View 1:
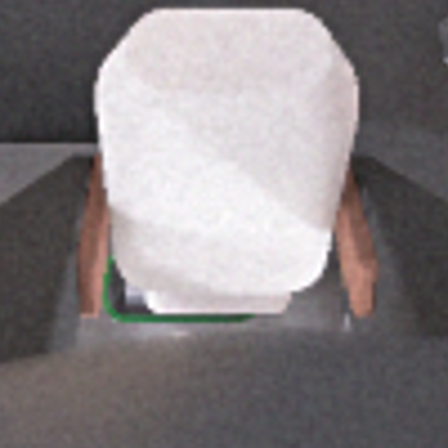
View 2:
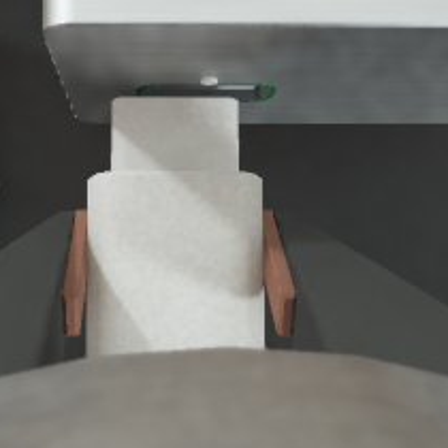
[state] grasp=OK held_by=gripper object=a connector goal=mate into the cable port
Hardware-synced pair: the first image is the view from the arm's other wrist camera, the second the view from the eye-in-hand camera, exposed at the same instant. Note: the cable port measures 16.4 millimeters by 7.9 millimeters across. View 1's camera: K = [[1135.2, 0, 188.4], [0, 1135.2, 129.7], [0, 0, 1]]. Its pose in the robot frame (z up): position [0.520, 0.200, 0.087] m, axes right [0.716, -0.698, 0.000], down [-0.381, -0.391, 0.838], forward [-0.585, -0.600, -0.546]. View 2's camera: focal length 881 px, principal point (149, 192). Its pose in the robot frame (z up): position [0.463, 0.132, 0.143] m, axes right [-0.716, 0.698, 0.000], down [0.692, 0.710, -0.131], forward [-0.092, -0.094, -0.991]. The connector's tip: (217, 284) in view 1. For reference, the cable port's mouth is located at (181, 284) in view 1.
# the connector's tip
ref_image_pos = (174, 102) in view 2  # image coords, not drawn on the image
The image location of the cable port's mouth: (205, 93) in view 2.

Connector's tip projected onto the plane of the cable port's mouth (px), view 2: (174, 91)
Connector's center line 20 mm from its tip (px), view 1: (222, 194)
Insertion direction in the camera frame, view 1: [0.00, 0.55, 0.84]
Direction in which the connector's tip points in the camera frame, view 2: [0.00, -0.99, 0.13]
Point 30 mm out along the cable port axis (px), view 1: (180, 140)
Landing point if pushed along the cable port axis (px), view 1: (217, 289)
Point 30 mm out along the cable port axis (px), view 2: (207, 328)
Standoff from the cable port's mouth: 1.5 mm

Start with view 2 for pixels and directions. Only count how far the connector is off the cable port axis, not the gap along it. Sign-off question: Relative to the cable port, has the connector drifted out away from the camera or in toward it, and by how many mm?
In toward the camera, 0.9 mm

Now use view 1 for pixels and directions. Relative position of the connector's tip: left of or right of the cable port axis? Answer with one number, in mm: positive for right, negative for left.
4.0

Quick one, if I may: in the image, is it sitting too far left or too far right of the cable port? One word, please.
right
